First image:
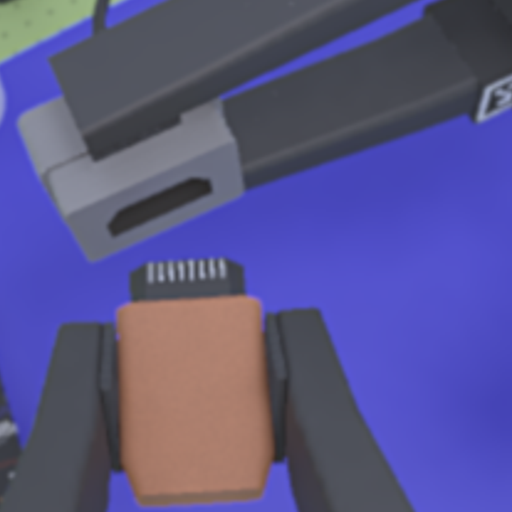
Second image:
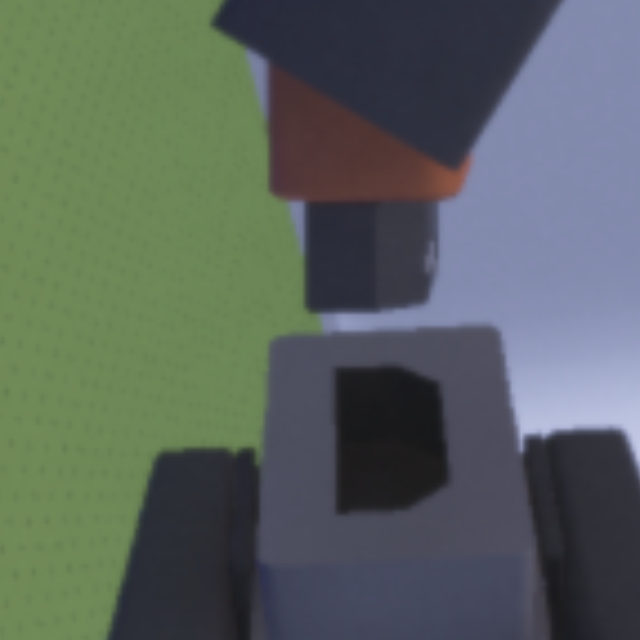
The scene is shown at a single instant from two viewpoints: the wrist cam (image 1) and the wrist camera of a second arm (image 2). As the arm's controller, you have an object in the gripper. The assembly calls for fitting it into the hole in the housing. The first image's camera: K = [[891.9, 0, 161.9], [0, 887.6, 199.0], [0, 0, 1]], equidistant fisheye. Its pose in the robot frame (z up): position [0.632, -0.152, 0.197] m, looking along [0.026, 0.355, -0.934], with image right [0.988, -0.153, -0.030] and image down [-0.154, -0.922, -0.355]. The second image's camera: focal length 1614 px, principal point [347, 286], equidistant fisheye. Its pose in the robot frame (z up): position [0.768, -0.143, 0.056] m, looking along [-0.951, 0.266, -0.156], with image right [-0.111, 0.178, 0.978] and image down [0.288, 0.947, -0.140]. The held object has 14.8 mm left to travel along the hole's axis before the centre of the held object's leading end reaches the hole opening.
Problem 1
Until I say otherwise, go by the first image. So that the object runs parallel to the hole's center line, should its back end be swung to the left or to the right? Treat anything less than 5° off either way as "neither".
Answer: right
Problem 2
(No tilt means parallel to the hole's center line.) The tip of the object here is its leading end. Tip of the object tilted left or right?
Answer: Right
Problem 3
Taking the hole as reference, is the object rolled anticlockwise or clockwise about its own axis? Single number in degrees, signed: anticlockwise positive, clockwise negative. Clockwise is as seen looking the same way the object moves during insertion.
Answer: -6
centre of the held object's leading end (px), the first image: [186, 270]
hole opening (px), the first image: [159, 204]
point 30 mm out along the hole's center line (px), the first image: [223, 337]
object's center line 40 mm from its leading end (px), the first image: [199, 481]
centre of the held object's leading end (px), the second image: [378, 287]
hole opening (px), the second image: [390, 433]
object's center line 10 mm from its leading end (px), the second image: [376, 169]
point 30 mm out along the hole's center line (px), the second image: [373, 127]
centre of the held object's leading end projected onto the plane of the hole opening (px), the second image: [385, 429]
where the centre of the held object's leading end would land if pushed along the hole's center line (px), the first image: [156, 207]
